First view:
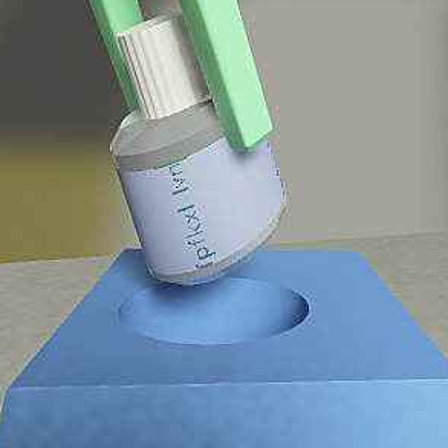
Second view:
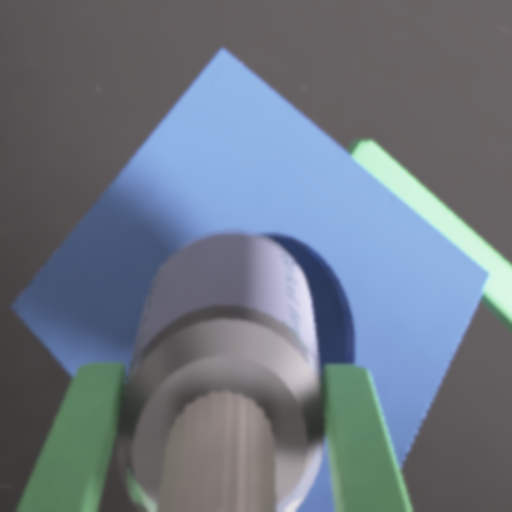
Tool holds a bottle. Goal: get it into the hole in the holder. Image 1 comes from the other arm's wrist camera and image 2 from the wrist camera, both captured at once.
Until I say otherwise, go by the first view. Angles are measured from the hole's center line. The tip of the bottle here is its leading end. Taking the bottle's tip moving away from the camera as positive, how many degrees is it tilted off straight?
19°
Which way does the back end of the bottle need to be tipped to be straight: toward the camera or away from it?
The back end needs to be tipped away from the camera.
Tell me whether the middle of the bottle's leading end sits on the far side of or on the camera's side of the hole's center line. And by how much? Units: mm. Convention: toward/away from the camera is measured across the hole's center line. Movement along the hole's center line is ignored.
6 mm to the far side
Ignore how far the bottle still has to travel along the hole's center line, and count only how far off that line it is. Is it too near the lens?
No
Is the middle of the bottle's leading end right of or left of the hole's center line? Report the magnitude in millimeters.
0 mm
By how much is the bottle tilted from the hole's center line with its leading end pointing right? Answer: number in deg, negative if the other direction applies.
23
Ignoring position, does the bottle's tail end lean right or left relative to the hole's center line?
left
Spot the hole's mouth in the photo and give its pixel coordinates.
(216, 305)
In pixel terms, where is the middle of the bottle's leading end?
(223, 238)
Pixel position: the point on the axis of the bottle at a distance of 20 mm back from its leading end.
(180, 106)
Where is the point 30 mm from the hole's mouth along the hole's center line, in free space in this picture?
(238, 62)
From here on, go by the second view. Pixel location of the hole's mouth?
(264, 341)
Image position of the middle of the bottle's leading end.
(228, 306)
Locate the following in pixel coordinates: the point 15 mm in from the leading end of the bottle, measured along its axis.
(223, 400)
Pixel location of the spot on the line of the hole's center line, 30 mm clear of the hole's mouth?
(274, 367)
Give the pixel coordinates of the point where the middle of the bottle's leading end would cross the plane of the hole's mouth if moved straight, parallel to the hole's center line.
(229, 304)
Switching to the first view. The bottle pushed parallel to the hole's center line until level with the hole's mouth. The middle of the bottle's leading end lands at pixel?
(219, 289)
